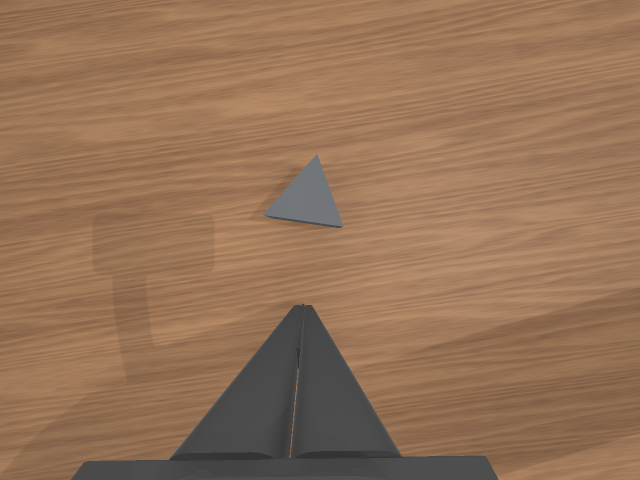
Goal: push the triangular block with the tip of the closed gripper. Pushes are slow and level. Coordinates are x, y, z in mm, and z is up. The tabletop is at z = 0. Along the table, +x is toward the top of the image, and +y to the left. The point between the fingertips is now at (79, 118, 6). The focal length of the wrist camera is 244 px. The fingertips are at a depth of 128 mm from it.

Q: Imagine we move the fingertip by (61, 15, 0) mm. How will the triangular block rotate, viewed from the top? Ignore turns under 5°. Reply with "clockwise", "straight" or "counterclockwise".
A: clockwise

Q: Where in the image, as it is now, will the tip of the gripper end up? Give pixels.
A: (275, 197)

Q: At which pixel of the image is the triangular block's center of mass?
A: (309, 202)

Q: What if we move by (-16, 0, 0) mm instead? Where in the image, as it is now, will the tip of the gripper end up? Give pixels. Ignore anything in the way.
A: (303, 343)

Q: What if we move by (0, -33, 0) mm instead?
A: (366, 313)
